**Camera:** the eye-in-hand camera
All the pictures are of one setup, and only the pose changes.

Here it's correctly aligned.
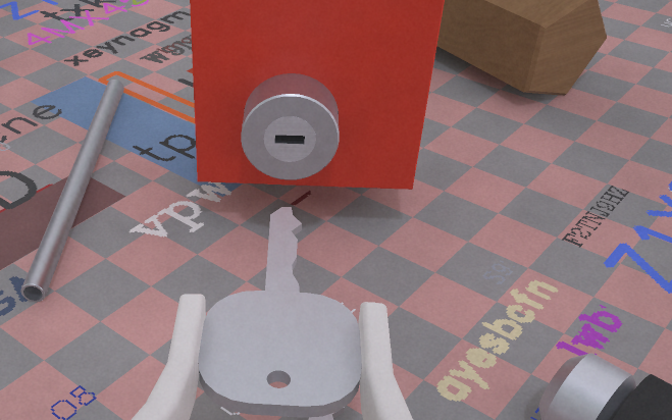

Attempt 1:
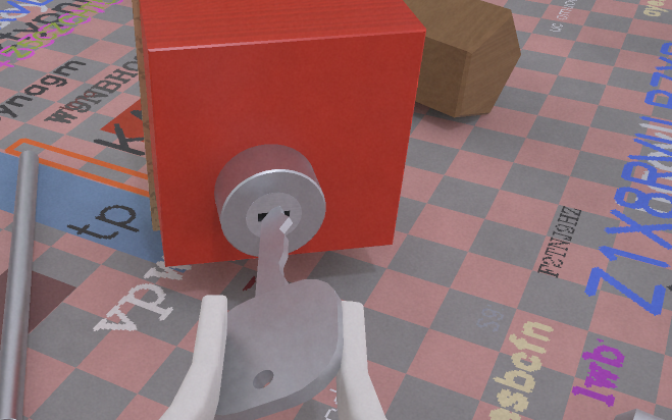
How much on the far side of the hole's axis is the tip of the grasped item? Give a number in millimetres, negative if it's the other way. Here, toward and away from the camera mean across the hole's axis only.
-4
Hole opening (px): (273, 216)

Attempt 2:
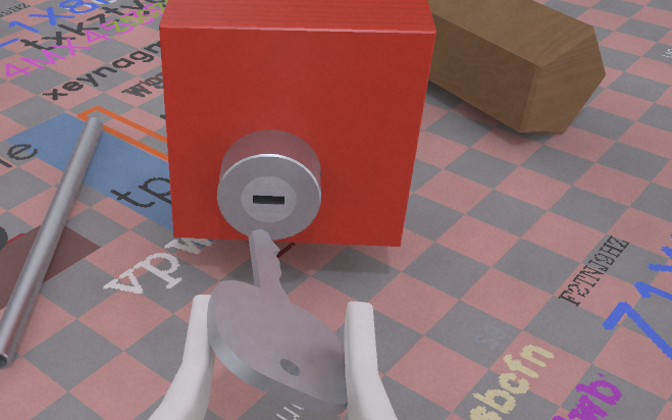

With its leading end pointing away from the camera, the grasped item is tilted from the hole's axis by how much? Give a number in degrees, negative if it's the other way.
+10

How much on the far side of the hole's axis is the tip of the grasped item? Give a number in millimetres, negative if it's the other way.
+1
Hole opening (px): (268, 199)

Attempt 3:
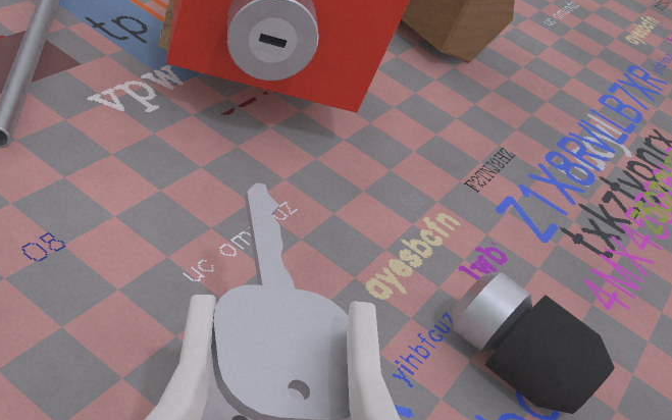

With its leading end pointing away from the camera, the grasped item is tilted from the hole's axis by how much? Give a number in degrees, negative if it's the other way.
-7

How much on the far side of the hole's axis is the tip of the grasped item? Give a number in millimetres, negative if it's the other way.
+1
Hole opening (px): (272, 40)

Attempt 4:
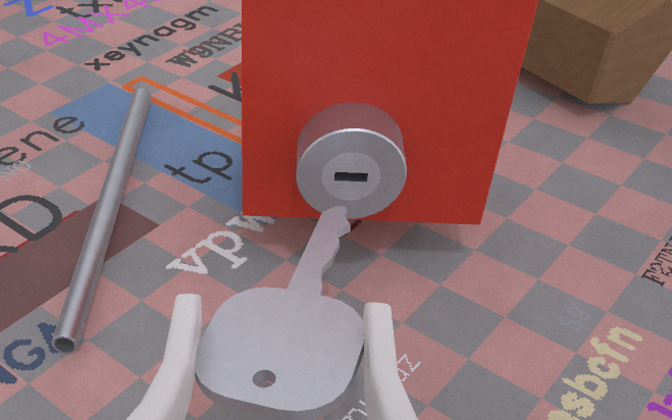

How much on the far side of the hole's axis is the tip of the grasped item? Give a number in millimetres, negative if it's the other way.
+2
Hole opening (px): (351, 176)

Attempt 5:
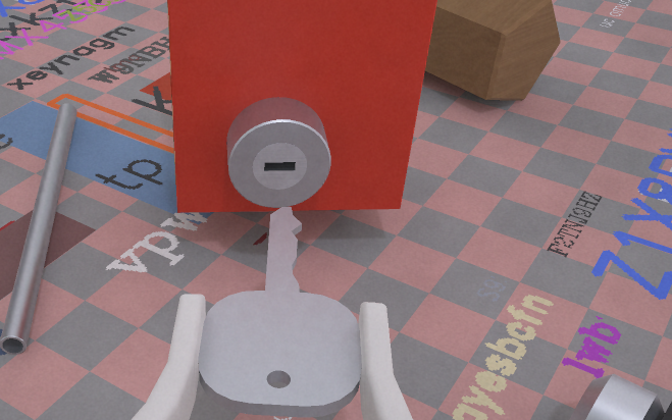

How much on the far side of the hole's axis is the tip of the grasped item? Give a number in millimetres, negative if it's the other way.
0
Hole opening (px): (279, 166)

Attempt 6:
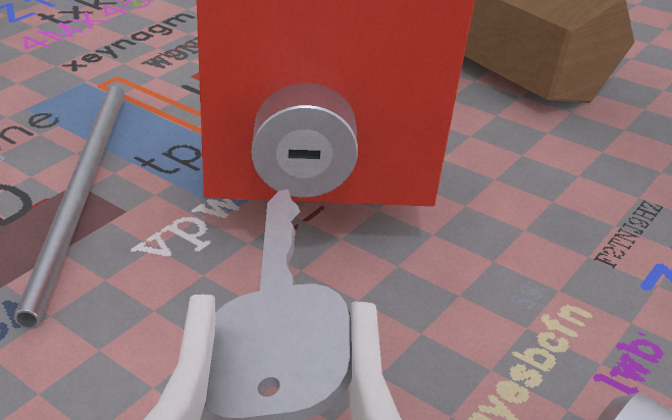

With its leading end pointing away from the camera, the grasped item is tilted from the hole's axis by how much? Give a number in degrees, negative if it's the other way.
-8

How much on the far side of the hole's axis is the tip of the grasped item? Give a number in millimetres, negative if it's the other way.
0
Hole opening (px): (304, 154)

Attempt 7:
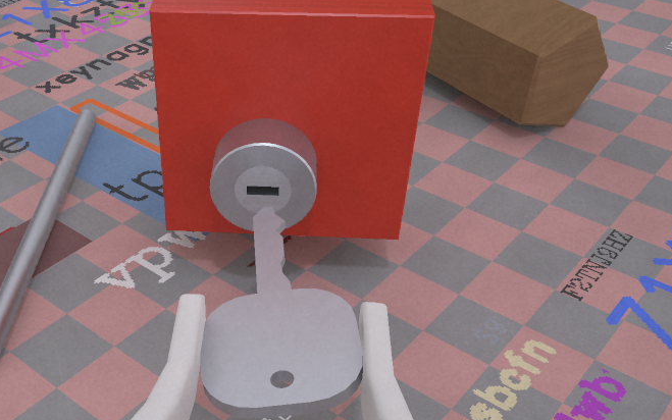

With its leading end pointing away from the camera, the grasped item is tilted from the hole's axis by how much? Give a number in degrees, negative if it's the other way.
0

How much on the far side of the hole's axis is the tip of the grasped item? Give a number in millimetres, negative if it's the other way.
0
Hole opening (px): (262, 190)
